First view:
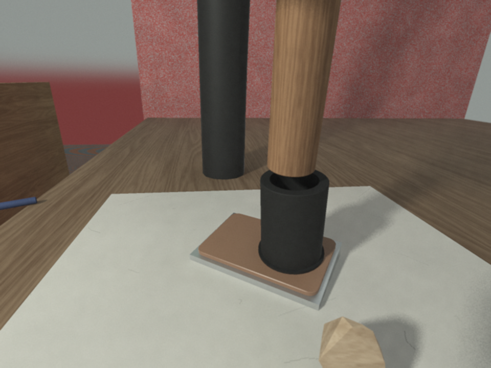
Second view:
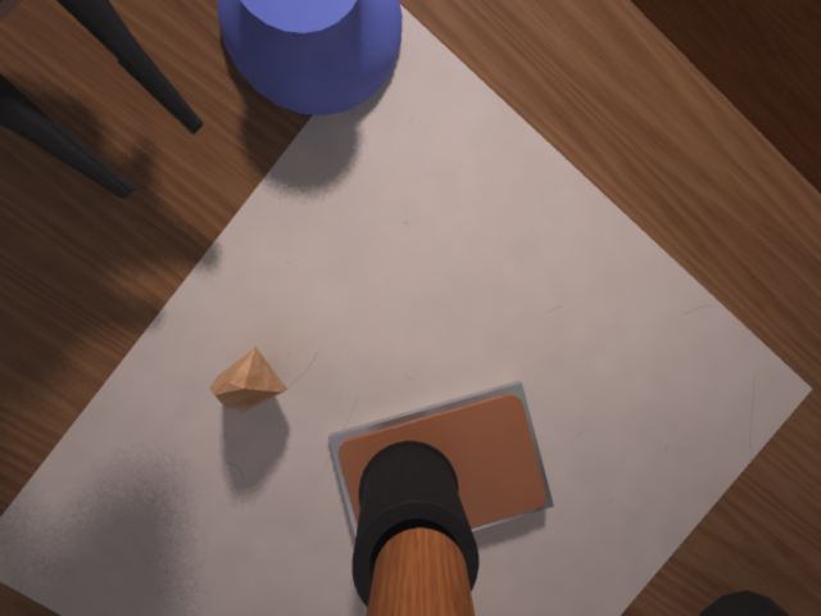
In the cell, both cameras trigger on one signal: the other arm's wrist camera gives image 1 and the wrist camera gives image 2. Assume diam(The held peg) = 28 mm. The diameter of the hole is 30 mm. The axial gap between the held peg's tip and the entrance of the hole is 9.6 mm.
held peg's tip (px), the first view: (290, 165)
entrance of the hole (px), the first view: (294, 178)
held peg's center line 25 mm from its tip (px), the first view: (295, 124)
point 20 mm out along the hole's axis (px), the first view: (295, 147)
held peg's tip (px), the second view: (420, 574)
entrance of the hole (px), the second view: (416, 564)
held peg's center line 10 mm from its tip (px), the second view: (420, 597)
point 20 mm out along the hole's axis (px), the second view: (420, 609)
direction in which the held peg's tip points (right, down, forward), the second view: [0.00, 0.00, 1.00]
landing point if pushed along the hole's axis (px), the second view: (418, 555)
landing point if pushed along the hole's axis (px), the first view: (290, 180)
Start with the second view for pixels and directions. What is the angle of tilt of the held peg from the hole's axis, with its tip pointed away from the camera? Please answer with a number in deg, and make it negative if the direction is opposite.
1
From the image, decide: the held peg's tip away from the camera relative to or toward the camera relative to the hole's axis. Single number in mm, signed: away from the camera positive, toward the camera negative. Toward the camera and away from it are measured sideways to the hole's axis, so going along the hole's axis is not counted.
-2.8
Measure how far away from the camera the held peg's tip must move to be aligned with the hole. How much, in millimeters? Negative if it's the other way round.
2.8
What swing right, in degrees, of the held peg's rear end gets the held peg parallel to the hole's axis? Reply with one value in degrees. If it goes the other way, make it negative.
4
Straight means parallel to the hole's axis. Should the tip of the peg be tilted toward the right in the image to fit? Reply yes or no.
no
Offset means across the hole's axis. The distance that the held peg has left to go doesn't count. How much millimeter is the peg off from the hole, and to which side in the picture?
1.0 mm to the right
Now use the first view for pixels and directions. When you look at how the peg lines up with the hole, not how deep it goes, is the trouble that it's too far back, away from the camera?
No
